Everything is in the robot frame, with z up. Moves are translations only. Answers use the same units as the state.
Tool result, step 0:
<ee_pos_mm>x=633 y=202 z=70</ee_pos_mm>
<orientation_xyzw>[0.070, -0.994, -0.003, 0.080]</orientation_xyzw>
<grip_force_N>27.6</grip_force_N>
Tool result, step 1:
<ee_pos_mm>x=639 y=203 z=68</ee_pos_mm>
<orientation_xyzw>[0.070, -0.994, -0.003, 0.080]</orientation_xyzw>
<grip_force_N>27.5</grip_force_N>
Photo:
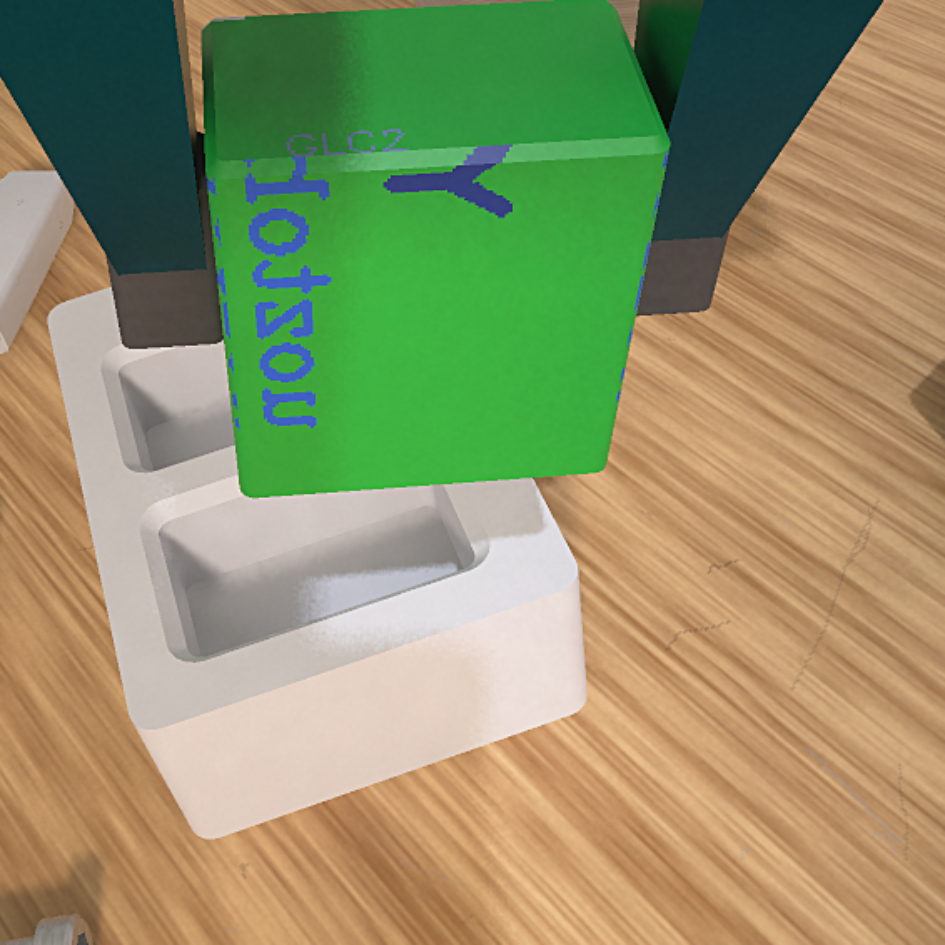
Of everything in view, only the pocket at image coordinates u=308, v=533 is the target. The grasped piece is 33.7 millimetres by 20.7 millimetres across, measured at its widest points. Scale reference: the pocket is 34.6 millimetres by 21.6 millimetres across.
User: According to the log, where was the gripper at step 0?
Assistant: x=633 y=202 z=70
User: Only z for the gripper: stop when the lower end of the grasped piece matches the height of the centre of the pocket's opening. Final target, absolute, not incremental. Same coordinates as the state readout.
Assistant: x=639 y=203 z=39
